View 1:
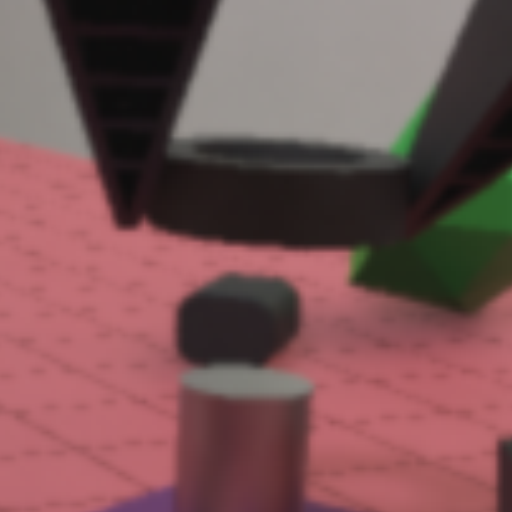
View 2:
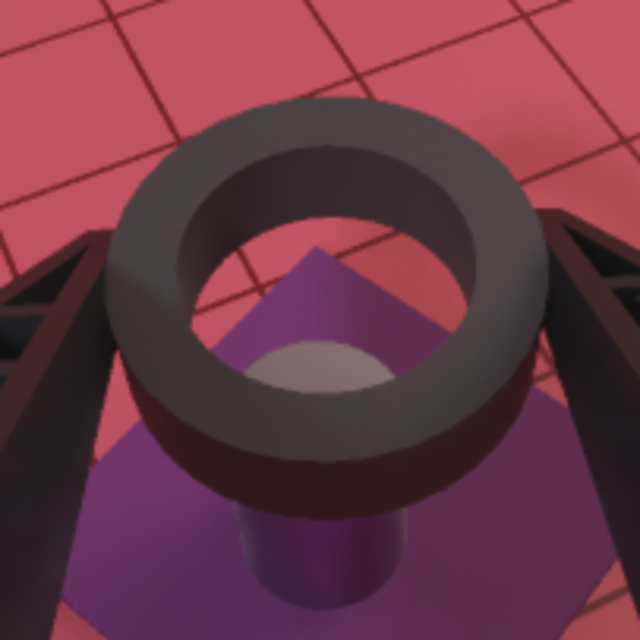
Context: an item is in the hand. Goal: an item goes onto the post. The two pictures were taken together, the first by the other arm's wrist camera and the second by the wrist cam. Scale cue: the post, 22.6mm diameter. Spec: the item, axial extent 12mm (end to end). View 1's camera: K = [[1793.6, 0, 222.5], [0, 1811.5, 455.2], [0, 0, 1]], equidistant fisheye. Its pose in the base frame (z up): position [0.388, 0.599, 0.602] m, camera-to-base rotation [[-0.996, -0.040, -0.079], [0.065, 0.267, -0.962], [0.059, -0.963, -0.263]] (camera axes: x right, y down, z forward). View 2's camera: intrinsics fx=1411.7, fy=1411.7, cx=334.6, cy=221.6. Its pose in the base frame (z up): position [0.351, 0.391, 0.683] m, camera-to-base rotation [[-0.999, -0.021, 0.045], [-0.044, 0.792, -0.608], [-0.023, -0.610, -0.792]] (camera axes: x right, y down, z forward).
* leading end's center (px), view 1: (274, 227)
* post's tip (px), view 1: (246, 381)
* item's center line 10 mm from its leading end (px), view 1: (278, 165)
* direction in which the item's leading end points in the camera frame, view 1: [-0.05, 0.96, 0.28]
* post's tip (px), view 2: (316, 421)
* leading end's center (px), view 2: (330, 330)
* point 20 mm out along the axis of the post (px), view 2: (309, 328)
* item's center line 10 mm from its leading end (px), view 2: (326, 274)
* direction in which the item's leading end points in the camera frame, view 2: [0.03, 0.60, 0.80]
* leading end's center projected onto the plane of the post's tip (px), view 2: (336, 454)
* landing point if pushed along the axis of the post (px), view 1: (264, 388)
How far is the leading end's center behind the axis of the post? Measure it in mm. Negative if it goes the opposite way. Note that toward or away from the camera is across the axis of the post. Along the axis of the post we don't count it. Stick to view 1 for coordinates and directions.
-4
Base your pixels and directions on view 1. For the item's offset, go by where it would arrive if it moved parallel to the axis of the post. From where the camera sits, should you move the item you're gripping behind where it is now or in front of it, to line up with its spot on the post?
Behind
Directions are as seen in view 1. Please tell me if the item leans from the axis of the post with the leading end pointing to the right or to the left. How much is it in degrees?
right, 0.4 degrees
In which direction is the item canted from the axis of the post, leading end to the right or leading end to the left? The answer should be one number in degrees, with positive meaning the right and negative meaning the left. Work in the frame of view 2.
+0.5
